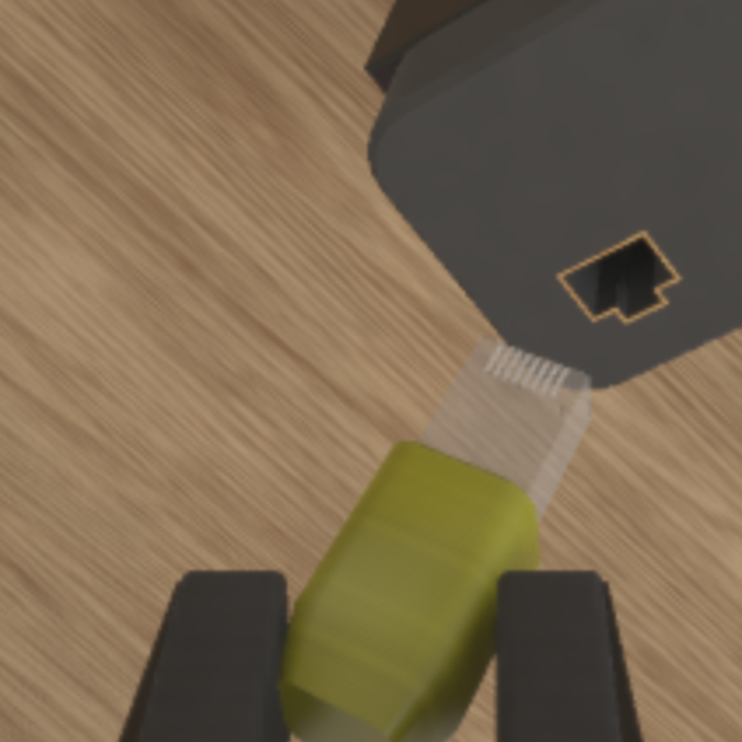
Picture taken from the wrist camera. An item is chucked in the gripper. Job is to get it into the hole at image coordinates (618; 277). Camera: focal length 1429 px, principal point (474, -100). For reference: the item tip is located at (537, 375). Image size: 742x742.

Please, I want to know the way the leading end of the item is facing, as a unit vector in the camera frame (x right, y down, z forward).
[0.45, -0.52, 0.72]
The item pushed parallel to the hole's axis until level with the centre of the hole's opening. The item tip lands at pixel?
(568, 189)
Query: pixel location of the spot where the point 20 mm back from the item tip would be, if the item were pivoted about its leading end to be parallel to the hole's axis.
(510, 533)
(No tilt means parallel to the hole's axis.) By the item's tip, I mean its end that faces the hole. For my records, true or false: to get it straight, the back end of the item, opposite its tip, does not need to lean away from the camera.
True
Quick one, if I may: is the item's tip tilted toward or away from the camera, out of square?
Toward
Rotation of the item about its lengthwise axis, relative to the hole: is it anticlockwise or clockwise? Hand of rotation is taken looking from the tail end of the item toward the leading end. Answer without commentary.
Clockwise
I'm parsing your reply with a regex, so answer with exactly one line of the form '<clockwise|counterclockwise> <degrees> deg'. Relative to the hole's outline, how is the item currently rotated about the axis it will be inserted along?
clockwise 36 deg
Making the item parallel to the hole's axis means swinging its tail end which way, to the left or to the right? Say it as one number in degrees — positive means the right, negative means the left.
17
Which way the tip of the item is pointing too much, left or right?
It points too much to the right.
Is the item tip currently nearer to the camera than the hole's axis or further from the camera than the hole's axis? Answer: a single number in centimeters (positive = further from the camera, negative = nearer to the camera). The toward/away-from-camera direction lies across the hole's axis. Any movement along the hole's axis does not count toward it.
-1.1
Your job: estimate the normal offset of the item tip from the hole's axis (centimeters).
1.4 cm
